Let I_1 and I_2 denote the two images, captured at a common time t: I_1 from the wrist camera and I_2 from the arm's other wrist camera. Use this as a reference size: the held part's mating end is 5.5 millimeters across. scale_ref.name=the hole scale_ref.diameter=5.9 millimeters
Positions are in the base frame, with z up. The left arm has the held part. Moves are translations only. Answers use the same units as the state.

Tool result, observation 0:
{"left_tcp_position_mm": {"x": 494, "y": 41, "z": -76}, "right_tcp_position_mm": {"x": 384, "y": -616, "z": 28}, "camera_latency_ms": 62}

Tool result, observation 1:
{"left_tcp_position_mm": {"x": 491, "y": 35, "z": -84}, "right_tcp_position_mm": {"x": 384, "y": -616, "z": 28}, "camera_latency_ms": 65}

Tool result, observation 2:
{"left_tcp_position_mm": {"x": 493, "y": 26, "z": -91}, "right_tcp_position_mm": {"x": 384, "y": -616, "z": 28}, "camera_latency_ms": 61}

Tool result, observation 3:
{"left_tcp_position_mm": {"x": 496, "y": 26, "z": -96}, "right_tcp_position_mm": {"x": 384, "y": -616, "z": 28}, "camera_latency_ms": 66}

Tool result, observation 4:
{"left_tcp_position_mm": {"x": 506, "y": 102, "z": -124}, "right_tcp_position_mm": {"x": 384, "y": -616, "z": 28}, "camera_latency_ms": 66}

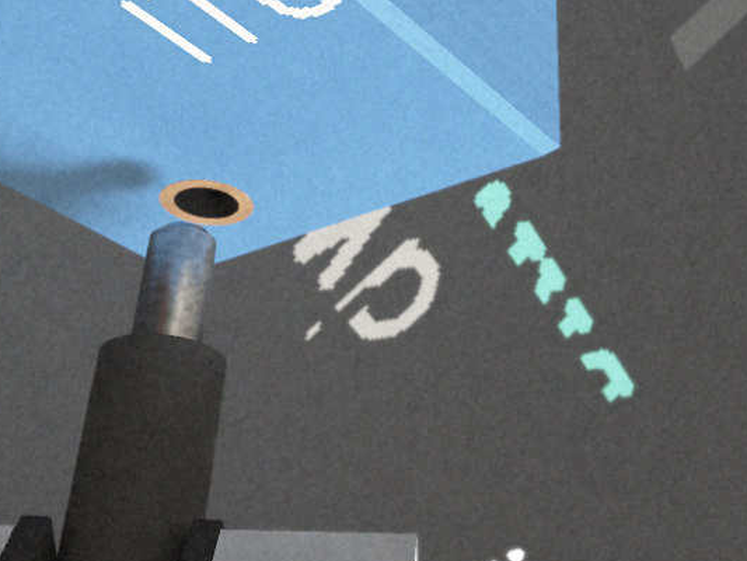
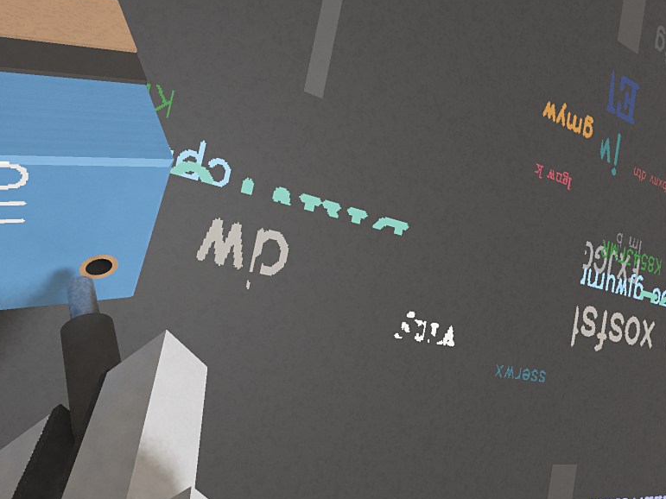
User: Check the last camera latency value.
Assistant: 66 ms

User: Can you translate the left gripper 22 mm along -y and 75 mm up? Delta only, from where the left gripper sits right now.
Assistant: {"x": 0, "y": -22, "z": 75}
